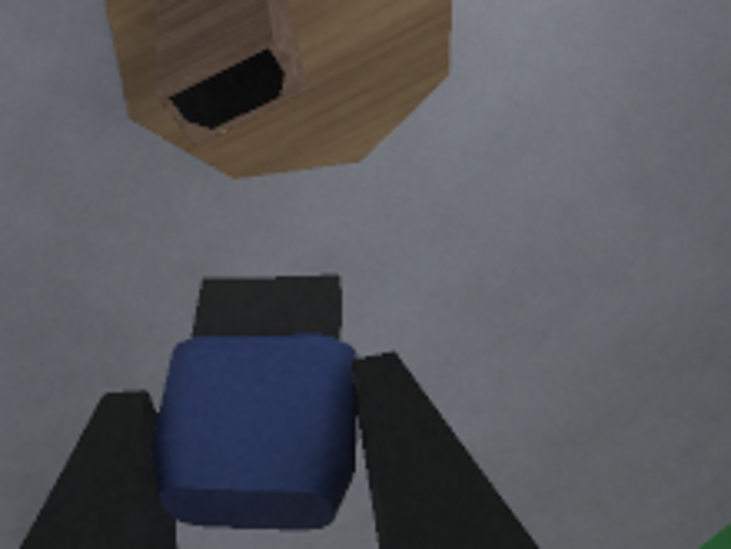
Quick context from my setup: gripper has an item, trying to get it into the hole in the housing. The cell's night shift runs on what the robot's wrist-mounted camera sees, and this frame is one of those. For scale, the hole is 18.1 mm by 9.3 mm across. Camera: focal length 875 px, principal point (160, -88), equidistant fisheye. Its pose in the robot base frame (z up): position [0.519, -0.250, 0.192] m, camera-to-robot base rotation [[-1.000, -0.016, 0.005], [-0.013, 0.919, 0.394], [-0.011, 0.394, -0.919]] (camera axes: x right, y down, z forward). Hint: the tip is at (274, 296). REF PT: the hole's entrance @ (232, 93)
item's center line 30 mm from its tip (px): (247, 504)
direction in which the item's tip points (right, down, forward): [0.18, -0.47, 0.87]
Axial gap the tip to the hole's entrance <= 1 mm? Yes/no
no
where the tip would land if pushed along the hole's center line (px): (253, 123)
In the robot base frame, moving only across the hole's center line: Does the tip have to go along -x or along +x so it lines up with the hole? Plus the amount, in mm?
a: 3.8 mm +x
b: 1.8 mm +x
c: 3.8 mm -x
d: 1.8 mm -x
a
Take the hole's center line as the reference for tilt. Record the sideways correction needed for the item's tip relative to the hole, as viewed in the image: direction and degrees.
Left, 10°
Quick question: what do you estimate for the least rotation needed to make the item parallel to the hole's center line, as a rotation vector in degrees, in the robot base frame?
[5, -10, 0]
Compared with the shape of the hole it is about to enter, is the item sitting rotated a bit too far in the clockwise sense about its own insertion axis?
Yes
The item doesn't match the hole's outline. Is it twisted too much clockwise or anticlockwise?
clockwise
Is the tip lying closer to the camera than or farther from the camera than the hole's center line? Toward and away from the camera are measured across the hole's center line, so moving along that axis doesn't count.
farther
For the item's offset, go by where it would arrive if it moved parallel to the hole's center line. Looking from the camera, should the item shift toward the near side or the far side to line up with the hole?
Near side
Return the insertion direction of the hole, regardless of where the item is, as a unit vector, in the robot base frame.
[0.00, 0.00, -1.00]
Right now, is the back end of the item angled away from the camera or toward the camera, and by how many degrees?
Away from the camera, 4 degrees
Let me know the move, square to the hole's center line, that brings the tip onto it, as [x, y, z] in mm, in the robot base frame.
[3.8, -6.0, 0.0]
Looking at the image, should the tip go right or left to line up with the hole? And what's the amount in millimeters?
left, 2.8 mm
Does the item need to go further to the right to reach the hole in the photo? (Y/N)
N
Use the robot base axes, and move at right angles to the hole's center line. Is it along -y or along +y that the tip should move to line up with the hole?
-y
